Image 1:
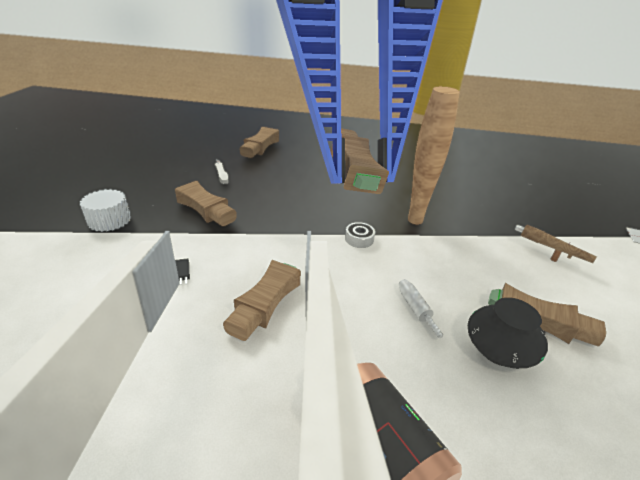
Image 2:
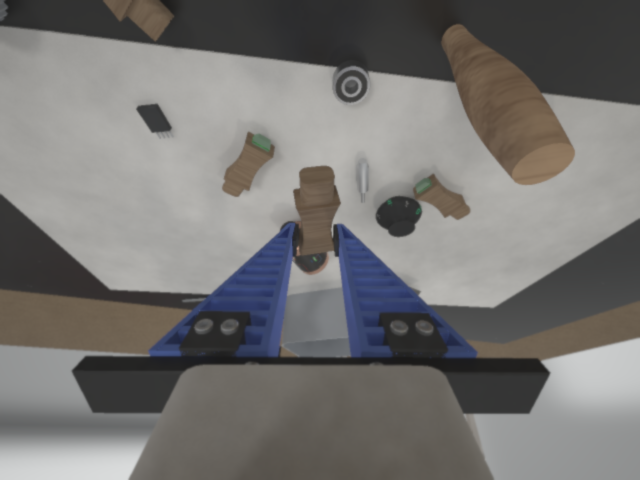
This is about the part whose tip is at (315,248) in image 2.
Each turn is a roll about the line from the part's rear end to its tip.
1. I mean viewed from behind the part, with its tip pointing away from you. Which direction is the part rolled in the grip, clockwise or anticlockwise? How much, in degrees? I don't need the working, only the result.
anticlockwise, 10°
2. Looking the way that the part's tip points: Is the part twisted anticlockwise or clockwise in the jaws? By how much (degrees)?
anticlockwise, 10°
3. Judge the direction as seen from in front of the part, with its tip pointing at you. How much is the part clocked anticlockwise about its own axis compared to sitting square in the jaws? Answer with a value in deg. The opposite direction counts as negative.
-10
